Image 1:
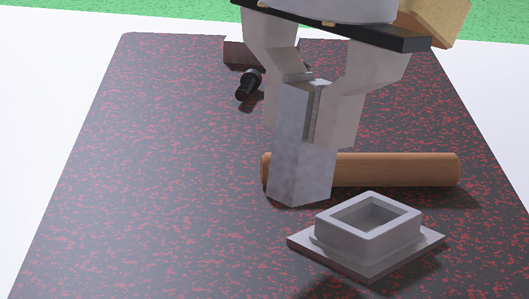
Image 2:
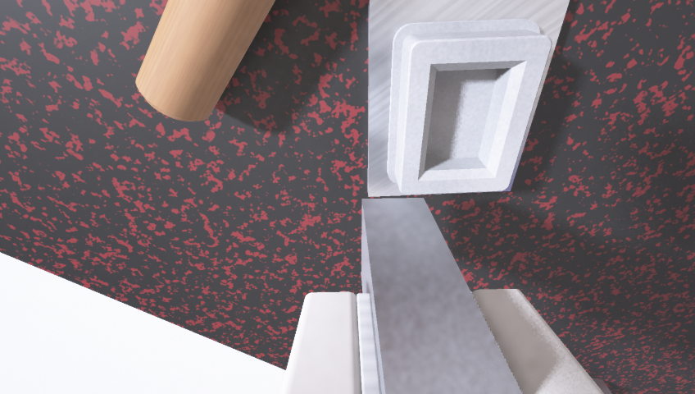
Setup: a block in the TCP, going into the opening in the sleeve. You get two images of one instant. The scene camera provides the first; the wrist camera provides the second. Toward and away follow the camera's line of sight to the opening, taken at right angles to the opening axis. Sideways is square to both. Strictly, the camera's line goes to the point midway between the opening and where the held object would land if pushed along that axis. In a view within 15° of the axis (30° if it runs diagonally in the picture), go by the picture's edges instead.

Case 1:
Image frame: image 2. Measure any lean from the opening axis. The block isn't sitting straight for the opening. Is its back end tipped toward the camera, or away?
Toward

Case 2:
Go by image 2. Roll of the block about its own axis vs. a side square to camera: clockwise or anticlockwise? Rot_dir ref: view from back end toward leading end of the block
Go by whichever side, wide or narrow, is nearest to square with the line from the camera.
Clockwise

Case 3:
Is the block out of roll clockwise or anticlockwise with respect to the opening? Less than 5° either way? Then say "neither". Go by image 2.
neither

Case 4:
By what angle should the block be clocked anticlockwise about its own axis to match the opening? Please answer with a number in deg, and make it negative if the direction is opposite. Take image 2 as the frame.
1.4

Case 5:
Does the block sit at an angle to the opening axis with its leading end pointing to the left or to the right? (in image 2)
Left

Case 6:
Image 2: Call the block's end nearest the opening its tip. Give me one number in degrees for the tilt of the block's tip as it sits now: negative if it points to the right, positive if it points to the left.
+3.0°

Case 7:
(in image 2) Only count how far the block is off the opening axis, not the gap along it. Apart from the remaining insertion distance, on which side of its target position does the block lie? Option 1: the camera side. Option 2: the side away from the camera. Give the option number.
2

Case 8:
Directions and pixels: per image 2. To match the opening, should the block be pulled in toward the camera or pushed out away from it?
Pulled in
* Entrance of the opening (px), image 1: (369, 213)
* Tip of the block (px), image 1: (297, 197)
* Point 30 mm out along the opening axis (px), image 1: (375, 149)
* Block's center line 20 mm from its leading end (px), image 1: (304, 151)
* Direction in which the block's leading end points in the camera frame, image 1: [-0.13, 0.95, 0.30]
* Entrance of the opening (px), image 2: (466, 127)
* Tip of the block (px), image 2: (390, 238)
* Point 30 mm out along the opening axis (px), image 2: (528, 199)
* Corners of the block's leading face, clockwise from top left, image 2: (362, 198), (423, 197), (415, 273), (361, 274)
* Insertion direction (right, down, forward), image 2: [-0.02, -0.57, 0.82]
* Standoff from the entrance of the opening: 9.5 mm
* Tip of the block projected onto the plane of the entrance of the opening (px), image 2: (385, 216)
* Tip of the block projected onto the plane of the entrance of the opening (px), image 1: (296, 217)

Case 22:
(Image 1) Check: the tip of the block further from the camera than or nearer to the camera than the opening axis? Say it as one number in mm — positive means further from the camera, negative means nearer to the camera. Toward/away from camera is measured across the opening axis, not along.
-9.0

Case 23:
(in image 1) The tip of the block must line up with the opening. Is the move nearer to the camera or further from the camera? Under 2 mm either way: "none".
Further

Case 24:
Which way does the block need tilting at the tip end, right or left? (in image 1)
Right

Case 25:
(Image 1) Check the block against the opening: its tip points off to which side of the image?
Left
